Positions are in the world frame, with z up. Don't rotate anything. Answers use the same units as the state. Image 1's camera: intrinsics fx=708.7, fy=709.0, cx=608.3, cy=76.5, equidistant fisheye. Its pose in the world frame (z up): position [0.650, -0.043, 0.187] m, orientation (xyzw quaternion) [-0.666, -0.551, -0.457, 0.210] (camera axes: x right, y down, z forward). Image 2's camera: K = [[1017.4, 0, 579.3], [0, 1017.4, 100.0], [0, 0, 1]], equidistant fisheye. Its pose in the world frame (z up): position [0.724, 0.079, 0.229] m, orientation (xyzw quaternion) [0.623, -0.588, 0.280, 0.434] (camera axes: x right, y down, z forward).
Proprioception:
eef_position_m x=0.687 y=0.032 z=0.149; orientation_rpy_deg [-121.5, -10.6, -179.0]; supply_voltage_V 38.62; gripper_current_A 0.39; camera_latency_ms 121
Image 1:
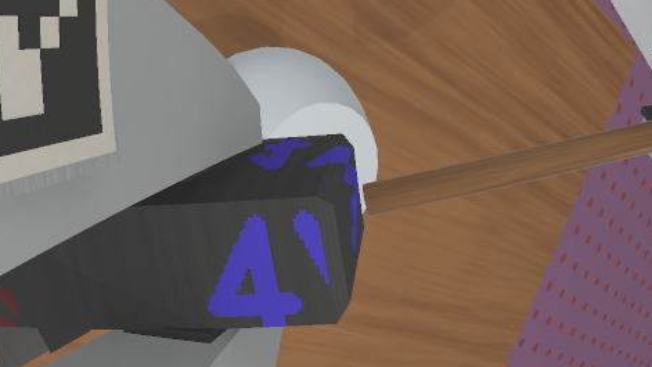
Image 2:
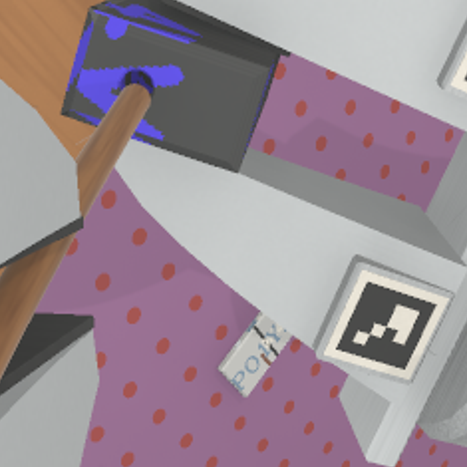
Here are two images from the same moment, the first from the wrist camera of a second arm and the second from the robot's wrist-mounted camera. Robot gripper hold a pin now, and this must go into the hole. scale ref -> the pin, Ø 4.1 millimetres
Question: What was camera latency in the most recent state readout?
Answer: 121 ms
